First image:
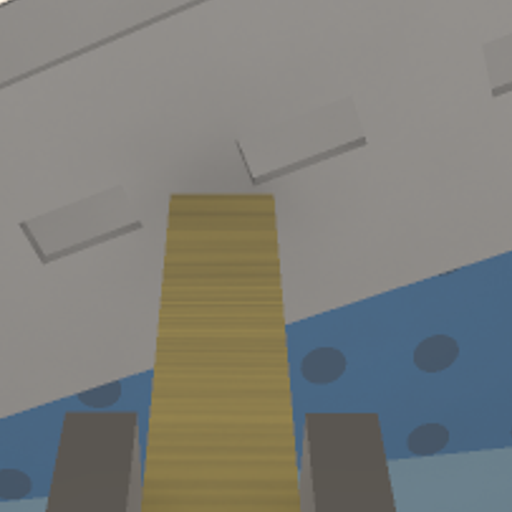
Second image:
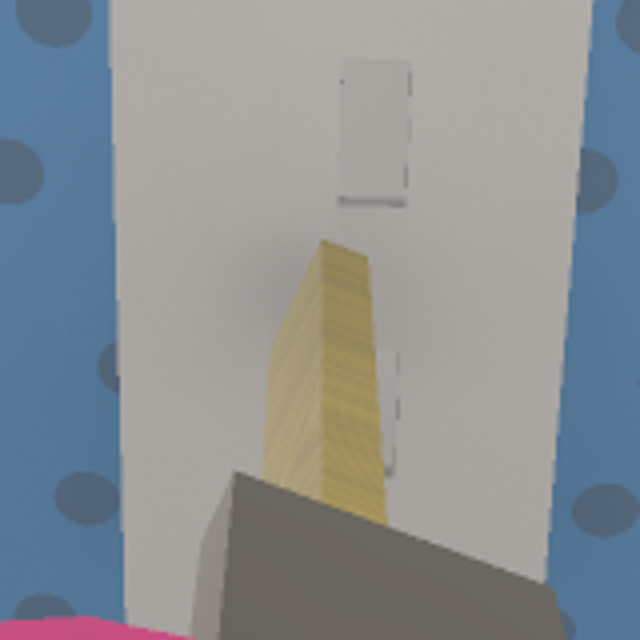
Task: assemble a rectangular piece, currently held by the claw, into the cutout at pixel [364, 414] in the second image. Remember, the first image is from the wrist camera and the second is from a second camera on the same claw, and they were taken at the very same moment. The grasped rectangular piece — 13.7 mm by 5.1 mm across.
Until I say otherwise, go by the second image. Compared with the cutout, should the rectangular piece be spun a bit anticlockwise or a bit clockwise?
anticlockwise
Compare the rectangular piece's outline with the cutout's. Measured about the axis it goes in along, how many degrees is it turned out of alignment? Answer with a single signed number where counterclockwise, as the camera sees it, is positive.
-22 degrees
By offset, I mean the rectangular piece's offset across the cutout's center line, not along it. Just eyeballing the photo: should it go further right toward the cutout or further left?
It should go further right.
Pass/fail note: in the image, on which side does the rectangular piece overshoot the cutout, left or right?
Left
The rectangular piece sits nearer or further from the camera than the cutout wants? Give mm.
Nearer, 13 mm.
